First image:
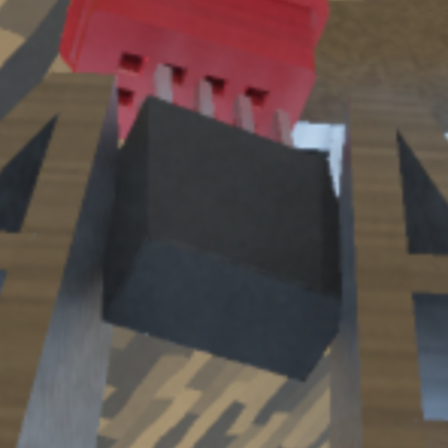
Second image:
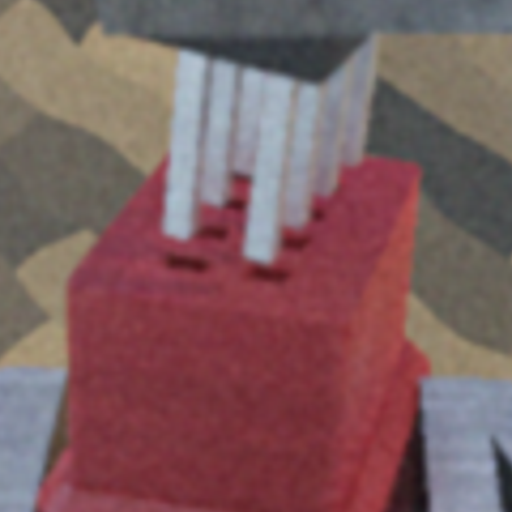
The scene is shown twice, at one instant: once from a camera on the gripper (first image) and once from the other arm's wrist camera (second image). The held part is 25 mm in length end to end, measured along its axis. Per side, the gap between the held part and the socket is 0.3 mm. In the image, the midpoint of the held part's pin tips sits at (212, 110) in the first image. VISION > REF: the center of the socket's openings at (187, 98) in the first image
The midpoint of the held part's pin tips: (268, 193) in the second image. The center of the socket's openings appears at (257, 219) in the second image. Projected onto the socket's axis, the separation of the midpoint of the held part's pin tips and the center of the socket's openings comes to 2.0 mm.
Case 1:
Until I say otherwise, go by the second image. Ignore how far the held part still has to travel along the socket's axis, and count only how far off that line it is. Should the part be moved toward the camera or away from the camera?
away from the camera

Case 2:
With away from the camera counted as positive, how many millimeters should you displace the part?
2 mm
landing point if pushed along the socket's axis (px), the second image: (266, 239)

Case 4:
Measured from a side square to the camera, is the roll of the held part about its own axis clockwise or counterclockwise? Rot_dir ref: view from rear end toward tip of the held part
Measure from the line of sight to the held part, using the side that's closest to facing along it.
clockwise

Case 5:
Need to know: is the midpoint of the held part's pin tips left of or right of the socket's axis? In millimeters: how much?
0 mm

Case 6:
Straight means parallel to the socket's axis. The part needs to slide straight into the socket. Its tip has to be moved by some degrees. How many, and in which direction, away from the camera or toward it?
4 degrees, toward the camera.

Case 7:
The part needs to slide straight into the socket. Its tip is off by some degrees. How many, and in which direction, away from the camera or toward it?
4 degrees, away from the camera.

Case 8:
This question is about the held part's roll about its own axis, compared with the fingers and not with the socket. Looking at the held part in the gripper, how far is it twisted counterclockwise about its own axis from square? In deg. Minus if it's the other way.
-24
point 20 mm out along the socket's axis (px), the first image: (174, 260)
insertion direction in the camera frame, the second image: [-0.05, 0.83, 0.56]
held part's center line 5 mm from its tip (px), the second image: (282, 80)

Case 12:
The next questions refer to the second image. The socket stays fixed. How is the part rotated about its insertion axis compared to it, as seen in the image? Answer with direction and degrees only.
clockwise 8 degrees

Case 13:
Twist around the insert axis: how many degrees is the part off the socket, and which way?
8°, clockwise
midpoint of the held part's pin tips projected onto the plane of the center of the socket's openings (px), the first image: (213, 96)

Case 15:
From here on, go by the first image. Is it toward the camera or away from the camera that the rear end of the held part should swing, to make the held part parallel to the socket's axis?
away

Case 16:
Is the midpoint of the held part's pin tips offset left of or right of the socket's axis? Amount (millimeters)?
2 mm right

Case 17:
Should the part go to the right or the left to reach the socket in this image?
The left

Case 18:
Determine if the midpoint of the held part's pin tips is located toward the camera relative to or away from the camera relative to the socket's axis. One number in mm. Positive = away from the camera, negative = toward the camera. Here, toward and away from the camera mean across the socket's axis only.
0
